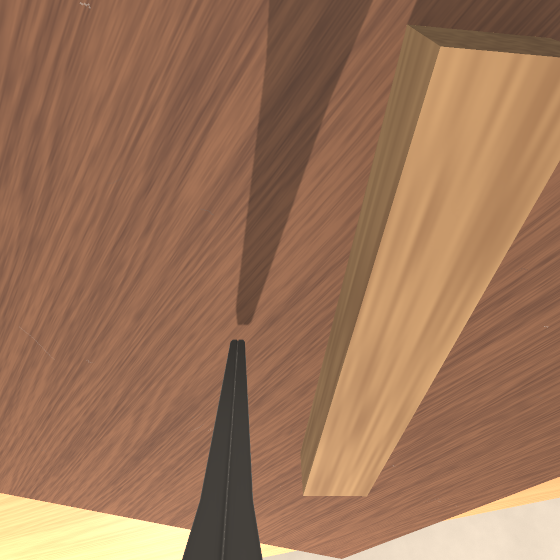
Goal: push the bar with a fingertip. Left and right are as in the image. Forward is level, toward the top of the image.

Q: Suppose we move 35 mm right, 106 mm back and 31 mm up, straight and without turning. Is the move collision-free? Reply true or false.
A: true
